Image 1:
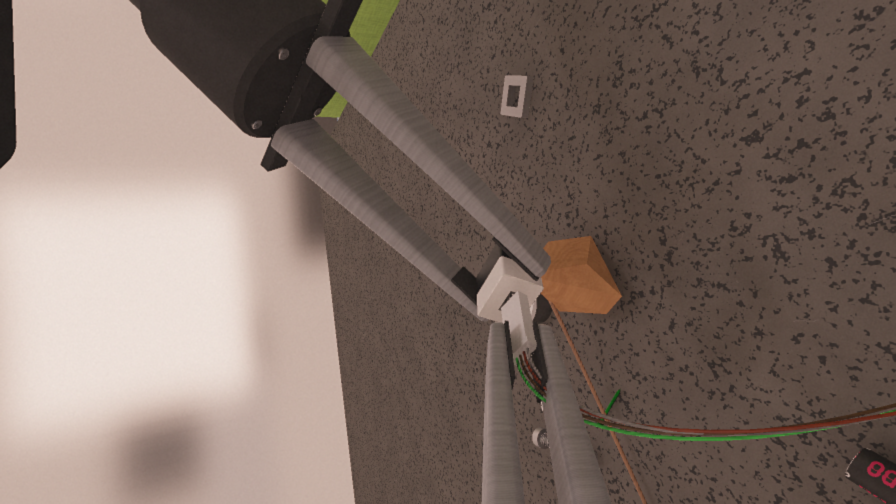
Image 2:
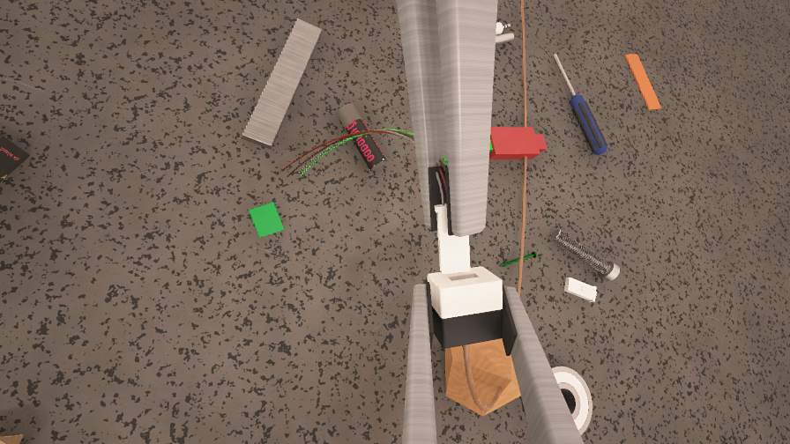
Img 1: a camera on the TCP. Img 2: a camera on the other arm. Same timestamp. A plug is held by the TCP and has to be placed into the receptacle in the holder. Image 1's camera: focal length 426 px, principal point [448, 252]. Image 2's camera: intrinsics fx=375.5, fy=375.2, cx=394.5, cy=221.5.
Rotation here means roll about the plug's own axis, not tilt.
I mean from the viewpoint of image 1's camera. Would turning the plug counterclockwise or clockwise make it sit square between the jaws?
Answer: counterclockwise
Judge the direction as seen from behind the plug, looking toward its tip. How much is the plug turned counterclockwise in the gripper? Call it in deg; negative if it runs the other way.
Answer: -29
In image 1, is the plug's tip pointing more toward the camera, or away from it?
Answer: away
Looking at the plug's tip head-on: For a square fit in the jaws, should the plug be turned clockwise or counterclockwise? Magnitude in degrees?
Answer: 29 degrees clockwise
